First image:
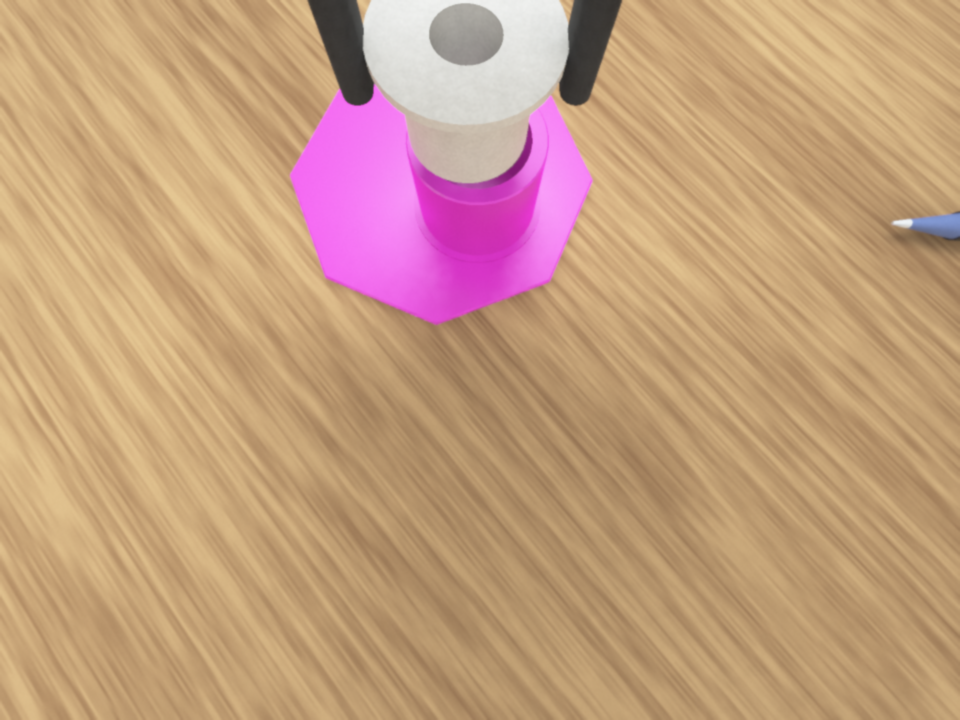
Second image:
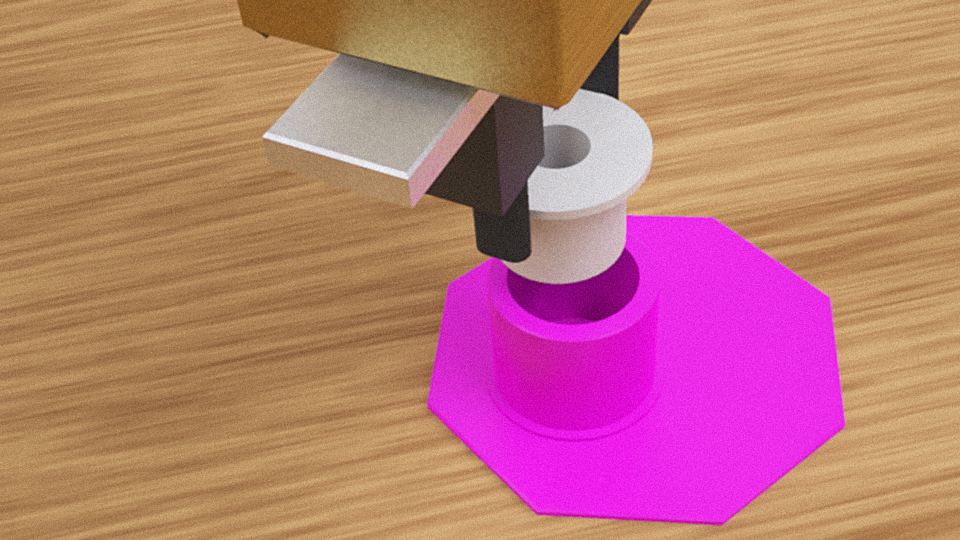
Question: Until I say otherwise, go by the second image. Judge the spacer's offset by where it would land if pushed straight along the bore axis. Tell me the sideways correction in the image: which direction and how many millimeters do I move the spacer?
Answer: Right, 2.5 mm

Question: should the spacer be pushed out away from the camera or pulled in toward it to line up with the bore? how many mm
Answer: pulled in toward the camera, 3.6 mm
